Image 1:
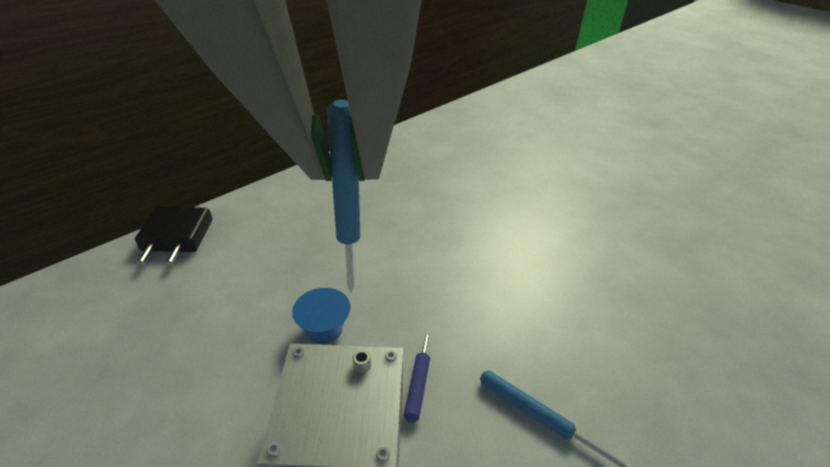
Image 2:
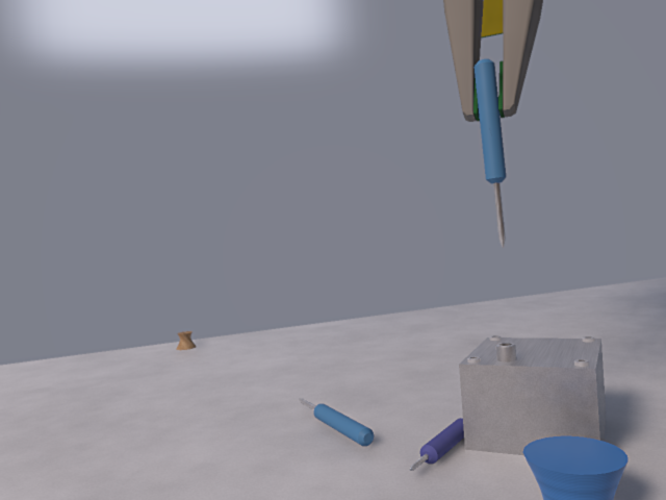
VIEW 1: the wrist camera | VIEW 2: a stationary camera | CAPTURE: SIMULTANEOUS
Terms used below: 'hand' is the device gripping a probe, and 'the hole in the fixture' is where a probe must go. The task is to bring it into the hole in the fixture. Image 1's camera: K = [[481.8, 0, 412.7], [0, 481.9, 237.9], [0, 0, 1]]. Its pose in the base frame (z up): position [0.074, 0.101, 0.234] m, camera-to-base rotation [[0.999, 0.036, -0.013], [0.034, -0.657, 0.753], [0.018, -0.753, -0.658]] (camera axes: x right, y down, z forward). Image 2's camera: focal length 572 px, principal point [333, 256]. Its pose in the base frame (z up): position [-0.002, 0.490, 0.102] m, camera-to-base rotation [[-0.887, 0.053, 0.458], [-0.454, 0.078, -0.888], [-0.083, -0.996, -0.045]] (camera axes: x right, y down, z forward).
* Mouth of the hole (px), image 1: [361, 357]
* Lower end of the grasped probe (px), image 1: [351, 293]
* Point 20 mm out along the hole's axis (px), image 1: [359, 329]
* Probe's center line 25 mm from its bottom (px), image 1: [348, 247]
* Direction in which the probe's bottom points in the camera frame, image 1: [-0.05, 0.75, 0.66]
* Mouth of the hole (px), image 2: [505, 344]
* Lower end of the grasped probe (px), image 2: [503, 247]
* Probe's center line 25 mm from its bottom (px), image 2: [497, 191]
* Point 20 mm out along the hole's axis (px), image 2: [502, 299]
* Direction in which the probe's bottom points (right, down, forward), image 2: [0.11, 0.99, 0.02]
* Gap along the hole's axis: 43.1 mm
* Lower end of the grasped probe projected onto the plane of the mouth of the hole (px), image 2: [509, 344]
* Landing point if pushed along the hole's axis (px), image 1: [357, 356]
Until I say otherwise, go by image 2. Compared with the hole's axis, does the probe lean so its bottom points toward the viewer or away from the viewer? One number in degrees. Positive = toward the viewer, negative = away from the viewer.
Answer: 1
